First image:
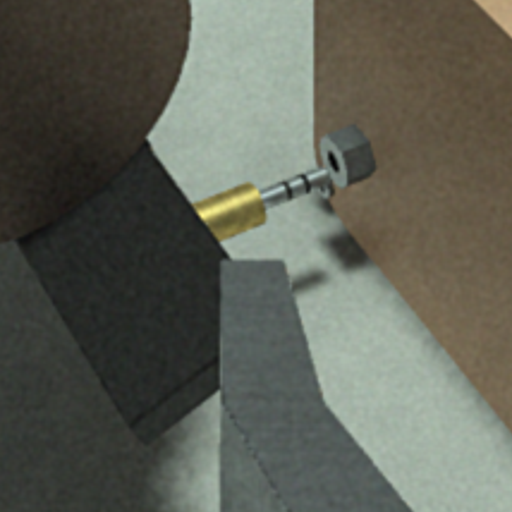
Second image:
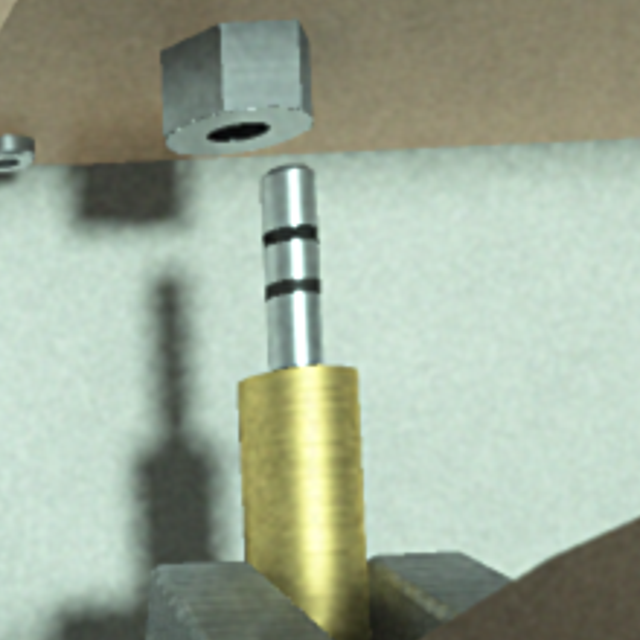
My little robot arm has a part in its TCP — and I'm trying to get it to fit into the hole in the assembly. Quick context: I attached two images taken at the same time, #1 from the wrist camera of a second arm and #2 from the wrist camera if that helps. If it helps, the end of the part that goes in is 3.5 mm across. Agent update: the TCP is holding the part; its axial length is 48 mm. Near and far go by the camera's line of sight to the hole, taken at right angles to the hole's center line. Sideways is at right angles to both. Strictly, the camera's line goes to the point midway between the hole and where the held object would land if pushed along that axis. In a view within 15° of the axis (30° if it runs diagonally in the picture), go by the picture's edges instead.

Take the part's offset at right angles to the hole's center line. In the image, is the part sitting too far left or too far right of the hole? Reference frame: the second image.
Right
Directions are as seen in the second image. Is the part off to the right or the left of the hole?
It's off to the right.
